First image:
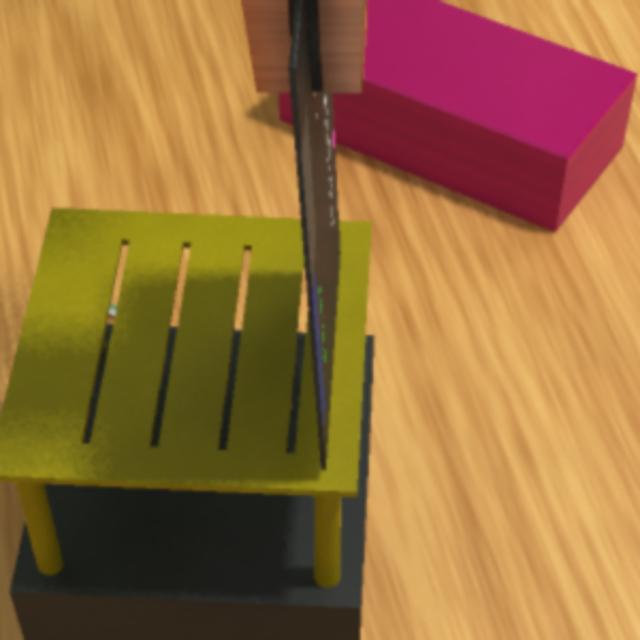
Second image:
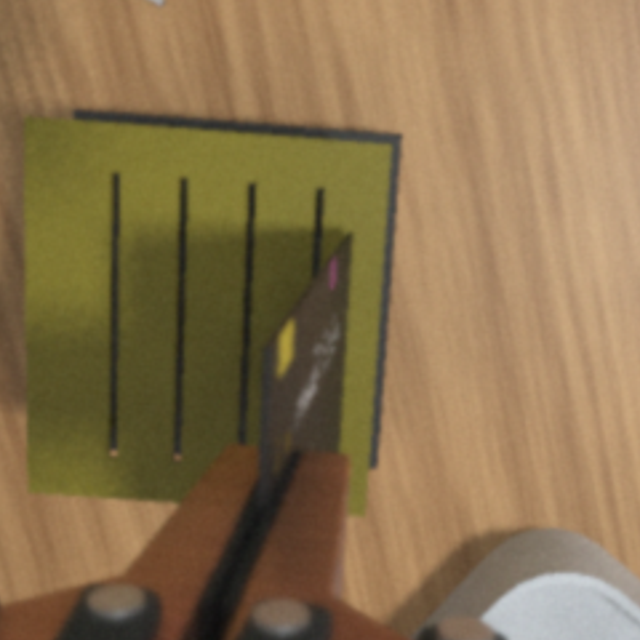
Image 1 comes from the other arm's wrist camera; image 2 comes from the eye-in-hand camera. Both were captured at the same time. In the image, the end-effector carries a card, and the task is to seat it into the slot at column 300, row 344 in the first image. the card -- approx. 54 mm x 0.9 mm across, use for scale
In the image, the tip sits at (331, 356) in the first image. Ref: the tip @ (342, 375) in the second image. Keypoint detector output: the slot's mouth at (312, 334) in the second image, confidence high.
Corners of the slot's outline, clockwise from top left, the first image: (304, 249), (313, 250), (295, 450), (286, 449)
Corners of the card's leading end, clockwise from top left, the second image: (348, 238), (353, 239), (337, 502), (332, 501)
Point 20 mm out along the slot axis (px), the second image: (301, 357)
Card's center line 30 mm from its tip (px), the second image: (322, 425)
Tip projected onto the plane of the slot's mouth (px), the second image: (343, 370)
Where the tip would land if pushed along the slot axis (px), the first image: (331, 370)

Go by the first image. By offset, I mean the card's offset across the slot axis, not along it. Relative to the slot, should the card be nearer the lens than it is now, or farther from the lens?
Farther

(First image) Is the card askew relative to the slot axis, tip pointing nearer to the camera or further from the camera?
Further

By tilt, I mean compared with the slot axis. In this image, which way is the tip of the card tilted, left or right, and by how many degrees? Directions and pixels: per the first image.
Right, 3 degrees

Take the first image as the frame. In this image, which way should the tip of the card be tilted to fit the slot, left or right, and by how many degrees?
Left, 3 degrees

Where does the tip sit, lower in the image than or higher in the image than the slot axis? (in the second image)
Lower

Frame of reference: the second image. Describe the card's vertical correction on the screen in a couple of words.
Move it up
